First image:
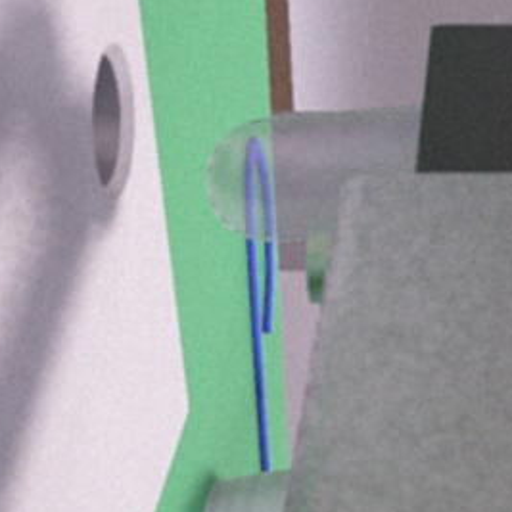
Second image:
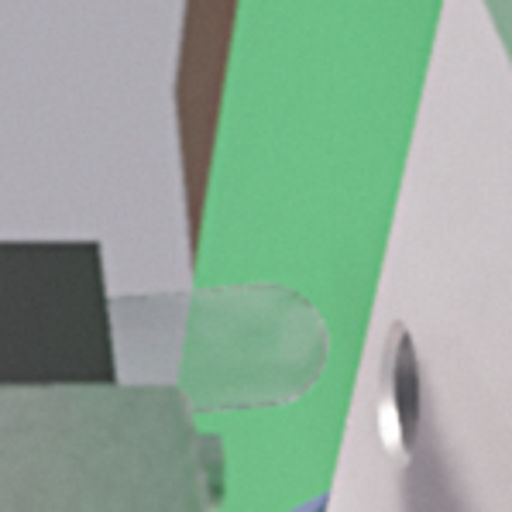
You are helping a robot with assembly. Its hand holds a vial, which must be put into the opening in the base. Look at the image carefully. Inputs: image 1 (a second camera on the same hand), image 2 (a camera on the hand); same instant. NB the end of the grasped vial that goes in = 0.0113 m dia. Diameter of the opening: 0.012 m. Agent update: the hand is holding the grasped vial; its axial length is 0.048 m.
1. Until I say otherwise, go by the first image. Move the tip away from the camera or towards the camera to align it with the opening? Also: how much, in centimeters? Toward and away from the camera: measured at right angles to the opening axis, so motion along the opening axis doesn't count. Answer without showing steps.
0.35 cm towards

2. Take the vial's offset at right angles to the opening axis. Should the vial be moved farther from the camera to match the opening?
No

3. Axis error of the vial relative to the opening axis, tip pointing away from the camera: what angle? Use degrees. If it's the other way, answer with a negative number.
3

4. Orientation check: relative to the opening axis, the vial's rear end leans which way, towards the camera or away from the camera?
Towards

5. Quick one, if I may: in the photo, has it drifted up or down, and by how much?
Down, 5.9 mm
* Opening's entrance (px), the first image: (114, 120)
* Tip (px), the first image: (209, 185)
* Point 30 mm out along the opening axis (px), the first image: (449, 118)
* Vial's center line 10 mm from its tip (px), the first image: (317, 175)
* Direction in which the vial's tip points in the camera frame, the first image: [-0.99, 0.09, 0.07]
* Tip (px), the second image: (325, 339)
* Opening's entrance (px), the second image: (398, 393)
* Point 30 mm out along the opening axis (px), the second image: (80, 396)
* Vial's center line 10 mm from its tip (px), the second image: (216, 349)
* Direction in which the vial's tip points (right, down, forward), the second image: [0.99, -0.09, -0.07]
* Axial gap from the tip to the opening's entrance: 0.78 cm
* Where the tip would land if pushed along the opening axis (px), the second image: (410, 338)
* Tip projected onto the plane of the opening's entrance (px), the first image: (125, 185)

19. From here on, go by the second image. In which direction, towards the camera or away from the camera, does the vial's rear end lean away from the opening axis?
Away

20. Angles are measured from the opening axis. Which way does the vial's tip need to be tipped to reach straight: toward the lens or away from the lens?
Away from the lens, by 4°.
